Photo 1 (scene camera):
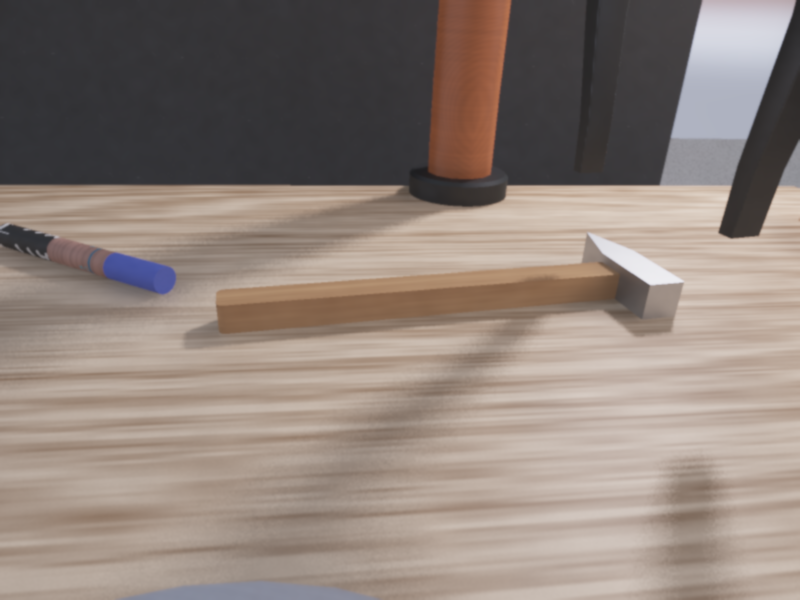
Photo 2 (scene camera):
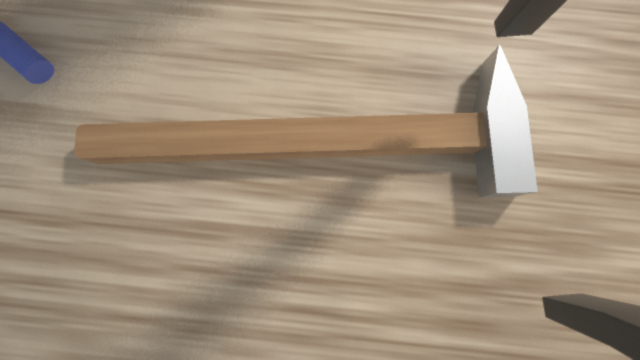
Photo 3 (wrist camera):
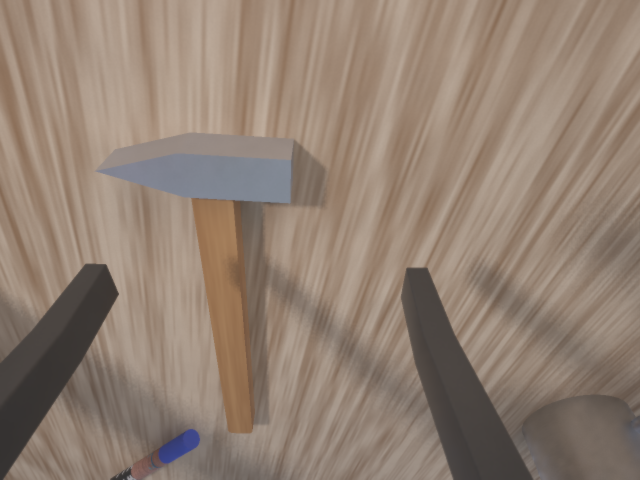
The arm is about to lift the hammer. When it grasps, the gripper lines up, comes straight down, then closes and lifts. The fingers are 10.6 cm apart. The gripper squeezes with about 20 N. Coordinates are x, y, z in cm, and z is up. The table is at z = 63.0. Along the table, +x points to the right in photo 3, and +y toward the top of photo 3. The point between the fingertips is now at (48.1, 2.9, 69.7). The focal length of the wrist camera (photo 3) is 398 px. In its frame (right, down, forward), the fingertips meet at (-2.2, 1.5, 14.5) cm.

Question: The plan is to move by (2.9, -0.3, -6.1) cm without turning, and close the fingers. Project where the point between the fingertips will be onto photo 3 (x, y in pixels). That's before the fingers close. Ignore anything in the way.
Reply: (334, 199)

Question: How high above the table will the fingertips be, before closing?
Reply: 0.7 cm

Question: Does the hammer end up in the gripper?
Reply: No.

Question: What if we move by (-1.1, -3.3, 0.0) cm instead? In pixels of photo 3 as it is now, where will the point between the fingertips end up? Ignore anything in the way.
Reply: (239, 338)

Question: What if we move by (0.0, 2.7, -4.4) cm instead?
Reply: (265, 158)

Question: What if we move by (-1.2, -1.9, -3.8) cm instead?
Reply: (246, 254)

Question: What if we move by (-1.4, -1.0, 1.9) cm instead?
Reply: (212, 341)
